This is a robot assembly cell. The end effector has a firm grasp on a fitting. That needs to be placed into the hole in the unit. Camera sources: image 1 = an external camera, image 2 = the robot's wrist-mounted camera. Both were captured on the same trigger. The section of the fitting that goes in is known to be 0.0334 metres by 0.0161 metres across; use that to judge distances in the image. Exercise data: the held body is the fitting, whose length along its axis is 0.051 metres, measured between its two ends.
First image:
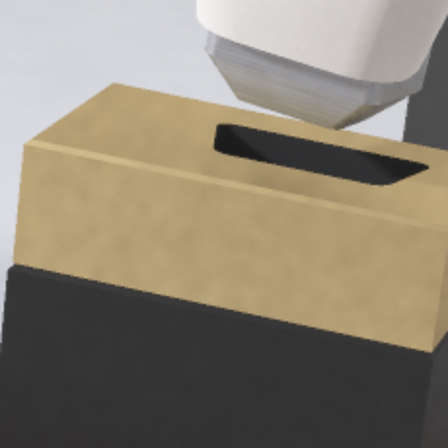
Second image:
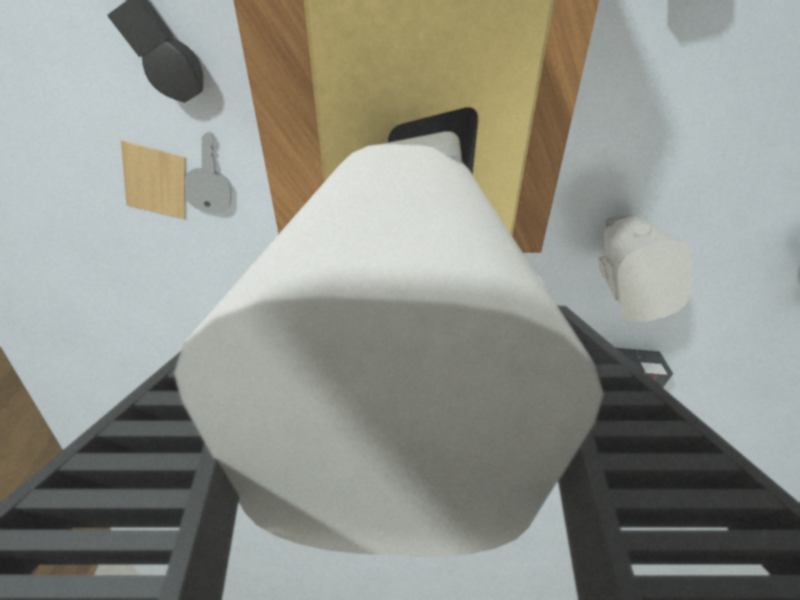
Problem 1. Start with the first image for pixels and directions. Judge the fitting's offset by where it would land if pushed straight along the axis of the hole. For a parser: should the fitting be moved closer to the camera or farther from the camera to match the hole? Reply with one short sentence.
It should be moved farther from the camera.
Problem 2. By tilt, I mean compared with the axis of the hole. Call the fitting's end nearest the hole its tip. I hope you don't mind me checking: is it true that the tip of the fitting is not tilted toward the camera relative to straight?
Yes
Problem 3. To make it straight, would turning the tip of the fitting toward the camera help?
Yes
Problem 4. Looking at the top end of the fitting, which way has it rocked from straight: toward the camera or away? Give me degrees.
Toward the camera, 4°
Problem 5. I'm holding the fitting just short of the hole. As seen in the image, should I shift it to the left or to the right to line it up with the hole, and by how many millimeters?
To the right, 3.5 mm
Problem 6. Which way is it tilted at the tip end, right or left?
left
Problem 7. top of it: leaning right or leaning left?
right
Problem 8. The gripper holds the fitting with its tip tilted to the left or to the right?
The tip is tilted to the left.
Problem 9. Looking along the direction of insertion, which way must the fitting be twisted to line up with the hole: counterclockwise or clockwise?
counterclockwise
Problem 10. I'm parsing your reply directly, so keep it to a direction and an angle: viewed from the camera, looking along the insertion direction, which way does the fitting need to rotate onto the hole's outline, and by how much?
counterclockwise 2°
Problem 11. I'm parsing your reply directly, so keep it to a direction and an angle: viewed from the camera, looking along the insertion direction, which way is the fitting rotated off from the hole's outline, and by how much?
clockwise 2°
